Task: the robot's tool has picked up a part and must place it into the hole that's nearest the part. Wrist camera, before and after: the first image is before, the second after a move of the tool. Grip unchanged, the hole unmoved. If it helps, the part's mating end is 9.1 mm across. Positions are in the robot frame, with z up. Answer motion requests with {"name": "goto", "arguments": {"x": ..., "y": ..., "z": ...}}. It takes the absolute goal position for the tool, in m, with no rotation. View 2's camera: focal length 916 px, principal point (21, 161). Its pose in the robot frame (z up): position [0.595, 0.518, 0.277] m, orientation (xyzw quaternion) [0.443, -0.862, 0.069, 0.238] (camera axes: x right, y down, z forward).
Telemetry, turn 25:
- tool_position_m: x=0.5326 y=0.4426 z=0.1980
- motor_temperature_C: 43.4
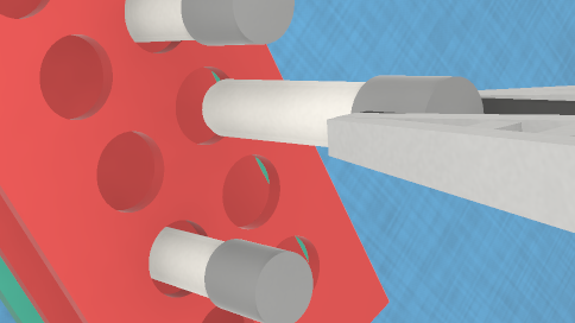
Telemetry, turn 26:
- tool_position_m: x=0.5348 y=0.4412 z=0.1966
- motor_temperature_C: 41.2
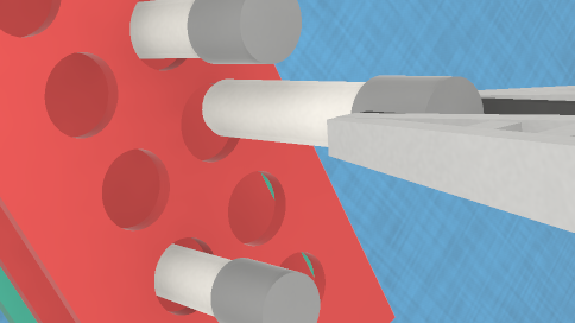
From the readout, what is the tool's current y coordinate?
0.4412
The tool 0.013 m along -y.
{"name": "goto", "arguments": {"x": 0.5348, "y": 0.4282, "z": 0.1966}}
